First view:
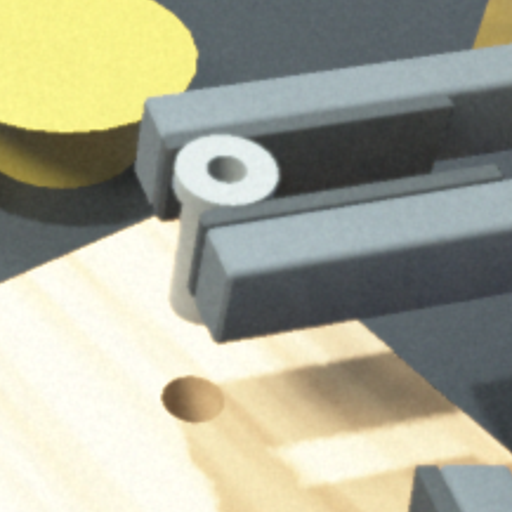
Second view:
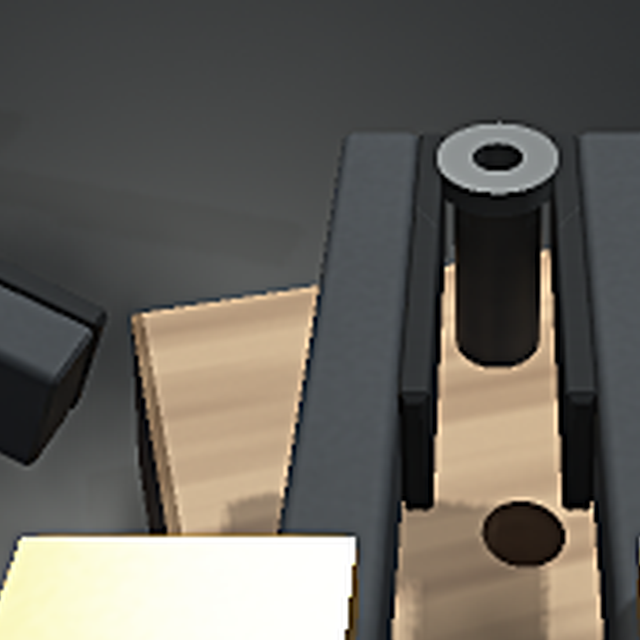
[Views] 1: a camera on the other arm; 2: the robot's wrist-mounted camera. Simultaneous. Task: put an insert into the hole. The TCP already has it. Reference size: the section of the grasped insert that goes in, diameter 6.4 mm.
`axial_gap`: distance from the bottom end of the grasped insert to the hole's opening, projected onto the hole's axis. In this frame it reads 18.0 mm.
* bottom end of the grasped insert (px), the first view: (201, 300)
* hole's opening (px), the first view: (192, 398)
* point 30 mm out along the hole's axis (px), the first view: (224, 175)
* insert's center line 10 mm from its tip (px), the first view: (216, 225)
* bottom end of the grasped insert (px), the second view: (497, 339)
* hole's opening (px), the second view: (523, 533)
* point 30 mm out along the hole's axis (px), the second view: (557, 232)
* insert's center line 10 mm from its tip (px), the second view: (497, 233)
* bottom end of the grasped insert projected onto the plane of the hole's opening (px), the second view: (481, 510)
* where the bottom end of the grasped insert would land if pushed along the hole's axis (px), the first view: (184, 426)
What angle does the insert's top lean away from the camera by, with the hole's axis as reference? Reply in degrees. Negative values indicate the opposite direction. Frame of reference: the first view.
-4
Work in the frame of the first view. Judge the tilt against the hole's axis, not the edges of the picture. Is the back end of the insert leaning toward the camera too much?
Yes
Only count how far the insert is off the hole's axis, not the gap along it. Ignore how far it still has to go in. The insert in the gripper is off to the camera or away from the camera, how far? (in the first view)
To the camera, 4.0 mm.
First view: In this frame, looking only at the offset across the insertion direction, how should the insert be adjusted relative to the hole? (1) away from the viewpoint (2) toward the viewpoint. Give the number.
1
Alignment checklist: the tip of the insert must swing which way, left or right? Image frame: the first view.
right
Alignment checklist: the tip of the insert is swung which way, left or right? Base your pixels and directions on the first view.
left
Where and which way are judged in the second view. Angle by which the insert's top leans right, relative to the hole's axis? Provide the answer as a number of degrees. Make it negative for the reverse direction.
-4
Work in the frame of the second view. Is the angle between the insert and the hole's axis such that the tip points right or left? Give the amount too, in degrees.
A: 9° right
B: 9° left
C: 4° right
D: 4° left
C
